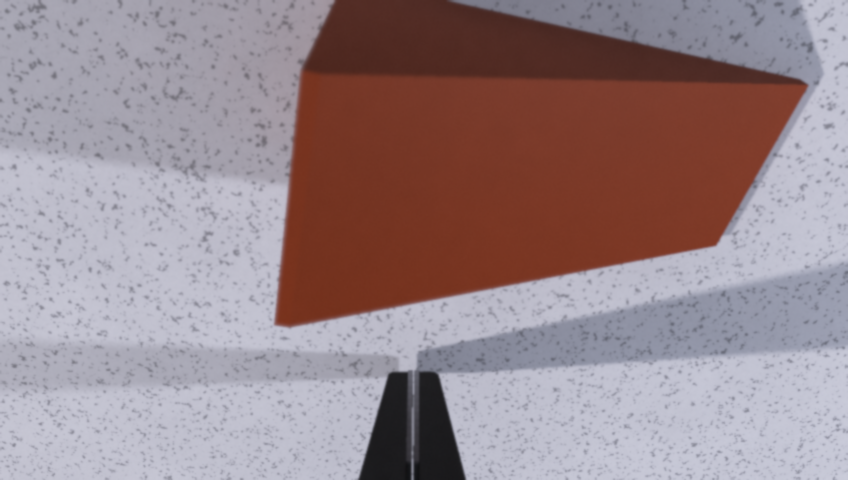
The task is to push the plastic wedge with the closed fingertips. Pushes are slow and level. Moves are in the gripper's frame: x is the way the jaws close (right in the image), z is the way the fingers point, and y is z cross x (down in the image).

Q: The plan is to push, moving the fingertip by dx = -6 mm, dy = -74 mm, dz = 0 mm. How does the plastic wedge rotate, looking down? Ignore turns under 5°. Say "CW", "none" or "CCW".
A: CW

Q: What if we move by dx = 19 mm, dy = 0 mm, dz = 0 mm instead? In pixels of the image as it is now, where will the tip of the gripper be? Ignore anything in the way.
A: [493, 380]

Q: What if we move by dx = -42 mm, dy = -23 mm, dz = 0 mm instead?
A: [215, 300]

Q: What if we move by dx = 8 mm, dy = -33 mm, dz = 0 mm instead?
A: [455, 265]
